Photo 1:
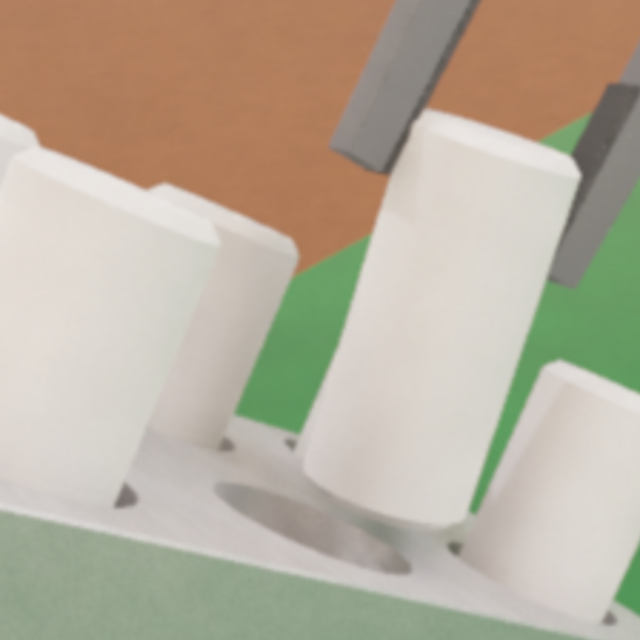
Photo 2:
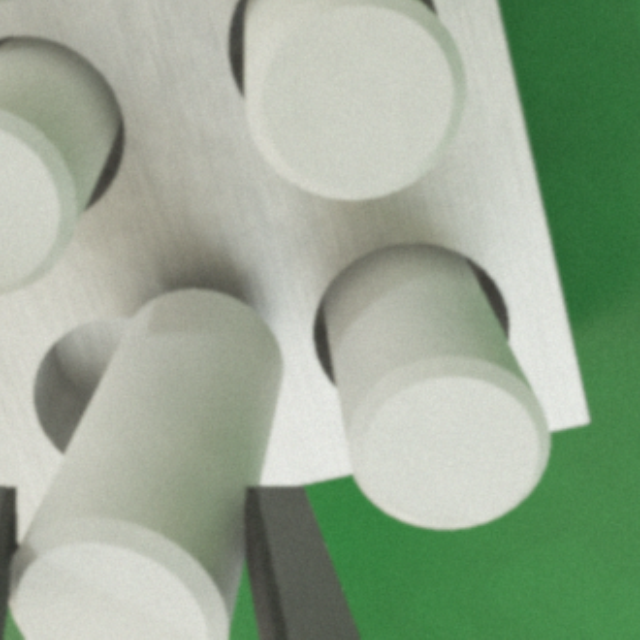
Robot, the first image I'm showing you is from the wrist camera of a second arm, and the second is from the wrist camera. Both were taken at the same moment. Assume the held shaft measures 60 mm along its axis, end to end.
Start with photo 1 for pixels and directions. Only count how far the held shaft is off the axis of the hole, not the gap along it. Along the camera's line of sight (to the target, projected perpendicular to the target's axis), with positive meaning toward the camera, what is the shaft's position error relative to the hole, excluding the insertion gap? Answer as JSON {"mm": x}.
{"mm": -17.4}
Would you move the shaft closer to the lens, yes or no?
Yes
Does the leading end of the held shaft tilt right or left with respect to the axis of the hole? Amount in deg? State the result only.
6 deg right
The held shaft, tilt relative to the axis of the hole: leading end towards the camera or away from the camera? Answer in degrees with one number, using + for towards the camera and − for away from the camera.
-7
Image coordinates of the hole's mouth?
[313, 527]
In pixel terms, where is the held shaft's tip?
[381, 500]
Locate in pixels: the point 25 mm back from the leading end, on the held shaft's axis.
[428, 354]
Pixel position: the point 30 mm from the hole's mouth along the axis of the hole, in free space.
[393, 345]
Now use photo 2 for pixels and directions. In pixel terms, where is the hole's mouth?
[123, 400]
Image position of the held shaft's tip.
[204, 355]
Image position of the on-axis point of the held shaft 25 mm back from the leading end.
[173, 443]
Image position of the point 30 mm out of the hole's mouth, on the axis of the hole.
[101, 501]
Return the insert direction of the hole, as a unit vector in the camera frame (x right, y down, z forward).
[0.10, -0.32, 0.94]
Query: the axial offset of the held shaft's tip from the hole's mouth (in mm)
5.3
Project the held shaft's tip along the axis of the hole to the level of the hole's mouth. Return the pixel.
[205, 341]
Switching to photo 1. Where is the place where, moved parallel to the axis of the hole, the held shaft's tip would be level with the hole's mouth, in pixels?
[368, 530]
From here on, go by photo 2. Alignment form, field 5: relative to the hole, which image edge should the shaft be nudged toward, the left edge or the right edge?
Left edge
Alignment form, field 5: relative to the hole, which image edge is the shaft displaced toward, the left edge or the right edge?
Right edge
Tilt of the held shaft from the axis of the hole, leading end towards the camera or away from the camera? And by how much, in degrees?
5 deg towards
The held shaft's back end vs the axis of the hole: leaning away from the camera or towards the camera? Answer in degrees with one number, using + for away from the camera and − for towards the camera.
+5
